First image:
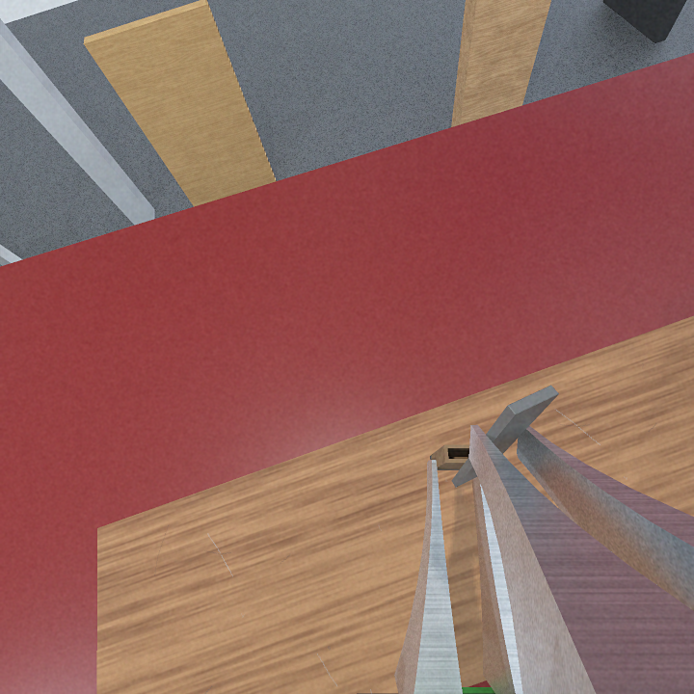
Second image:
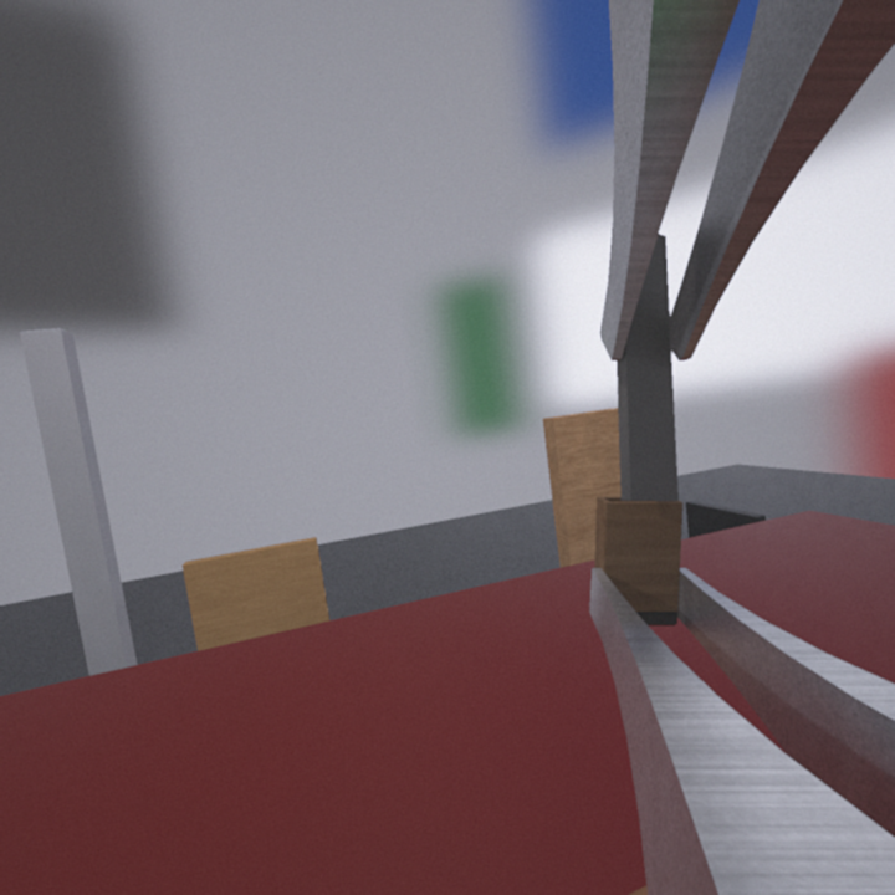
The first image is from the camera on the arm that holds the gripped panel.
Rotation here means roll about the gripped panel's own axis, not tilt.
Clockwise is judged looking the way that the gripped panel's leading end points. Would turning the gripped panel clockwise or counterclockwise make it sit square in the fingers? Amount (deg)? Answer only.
Clockwise, 24°
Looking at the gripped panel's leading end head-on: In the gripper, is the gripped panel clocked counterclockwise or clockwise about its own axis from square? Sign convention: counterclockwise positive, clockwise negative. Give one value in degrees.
-24
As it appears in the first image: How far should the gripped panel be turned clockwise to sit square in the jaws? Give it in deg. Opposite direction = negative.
24
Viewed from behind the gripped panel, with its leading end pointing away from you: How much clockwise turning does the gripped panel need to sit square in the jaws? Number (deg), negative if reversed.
24
